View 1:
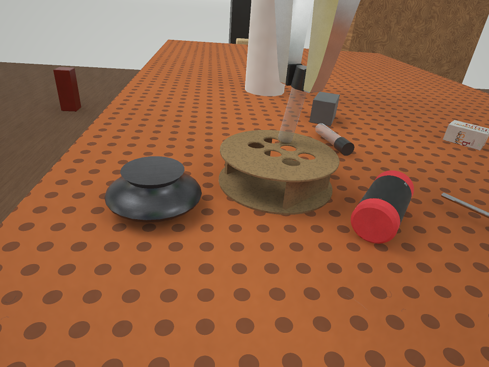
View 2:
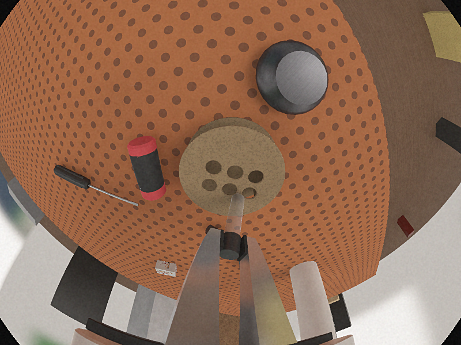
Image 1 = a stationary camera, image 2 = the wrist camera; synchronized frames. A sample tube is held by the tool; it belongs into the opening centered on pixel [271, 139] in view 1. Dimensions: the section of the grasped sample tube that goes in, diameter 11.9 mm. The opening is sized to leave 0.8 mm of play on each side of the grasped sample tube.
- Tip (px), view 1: (284, 139)
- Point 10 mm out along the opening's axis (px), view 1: (273, 128)
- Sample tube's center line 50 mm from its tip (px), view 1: (301, 81)
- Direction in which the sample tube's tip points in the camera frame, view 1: [-0.19, 0.82, 0.54]
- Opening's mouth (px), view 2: (249, 193)
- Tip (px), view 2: (238, 198)
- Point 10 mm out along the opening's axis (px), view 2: (250, 201)
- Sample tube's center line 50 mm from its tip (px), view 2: (230, 243)
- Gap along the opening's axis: 1.8 mm
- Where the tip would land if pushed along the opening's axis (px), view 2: (238, 196)
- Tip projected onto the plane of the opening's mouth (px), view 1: (284, 141)

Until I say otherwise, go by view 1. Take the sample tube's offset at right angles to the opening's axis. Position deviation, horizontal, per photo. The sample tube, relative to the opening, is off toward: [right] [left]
Right

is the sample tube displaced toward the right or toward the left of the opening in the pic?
toward the right

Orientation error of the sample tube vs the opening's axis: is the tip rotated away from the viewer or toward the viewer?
Away

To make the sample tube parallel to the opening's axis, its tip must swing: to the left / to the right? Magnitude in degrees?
Right, 7.5°

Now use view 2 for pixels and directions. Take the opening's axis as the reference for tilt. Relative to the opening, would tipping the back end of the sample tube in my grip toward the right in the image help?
Yes
